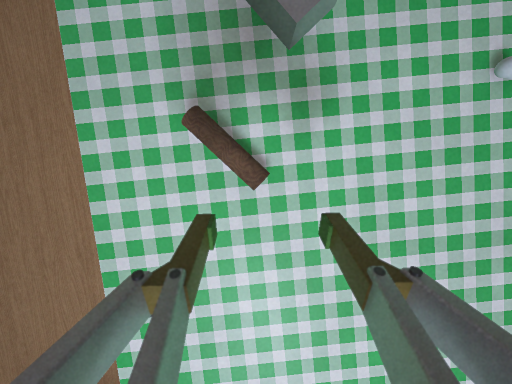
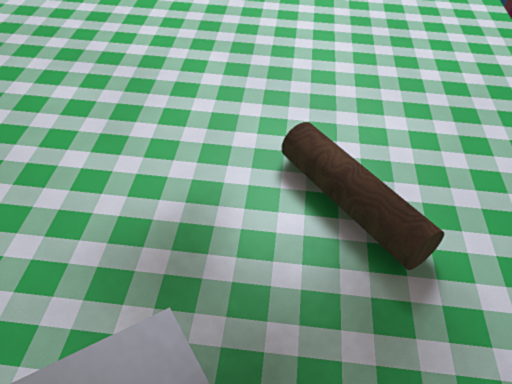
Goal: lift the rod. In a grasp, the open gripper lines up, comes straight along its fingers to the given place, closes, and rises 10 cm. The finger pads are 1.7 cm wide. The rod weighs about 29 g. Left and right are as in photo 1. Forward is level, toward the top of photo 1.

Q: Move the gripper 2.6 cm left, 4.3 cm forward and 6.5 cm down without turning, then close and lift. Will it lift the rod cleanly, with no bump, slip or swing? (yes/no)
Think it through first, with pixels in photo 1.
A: Open fingertips: [200, 164] and [271, 164]
Their height above the table: 3.0 cm
Way in: clear.
Between the pads: nothing. They close 0.3 cm short of it.
Answer: no

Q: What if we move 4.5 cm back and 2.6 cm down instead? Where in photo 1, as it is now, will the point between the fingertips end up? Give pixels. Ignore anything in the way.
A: [265, 271]

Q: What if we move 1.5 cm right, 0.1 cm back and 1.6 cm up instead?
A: [295, 232]

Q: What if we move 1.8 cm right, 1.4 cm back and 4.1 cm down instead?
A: [285, 228]

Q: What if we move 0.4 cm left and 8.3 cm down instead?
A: [258, 205]

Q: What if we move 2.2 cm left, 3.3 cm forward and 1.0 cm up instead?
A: [232, 173]

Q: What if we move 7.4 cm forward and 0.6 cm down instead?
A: [268, 112]

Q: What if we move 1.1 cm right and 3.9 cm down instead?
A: [277, 213]

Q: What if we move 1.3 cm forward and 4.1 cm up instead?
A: [275, 217]
